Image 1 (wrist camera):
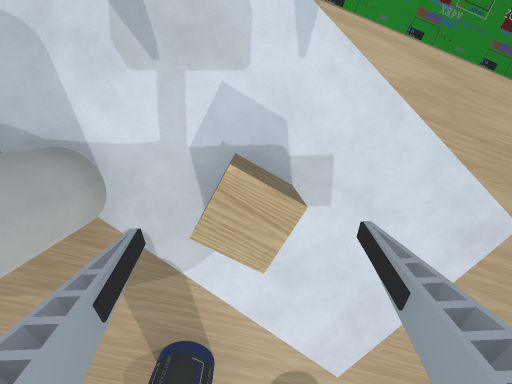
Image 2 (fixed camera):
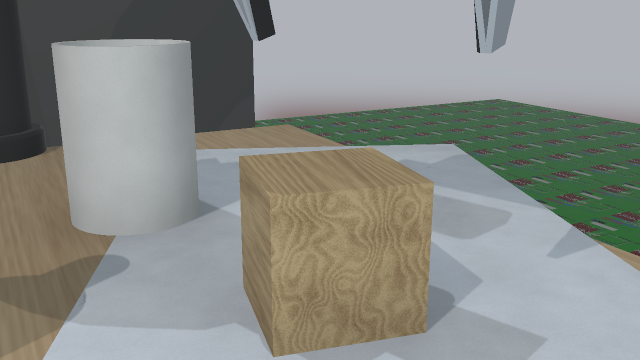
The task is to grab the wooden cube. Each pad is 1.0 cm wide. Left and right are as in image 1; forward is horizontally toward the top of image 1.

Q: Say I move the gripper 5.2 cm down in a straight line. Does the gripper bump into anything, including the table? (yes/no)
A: no
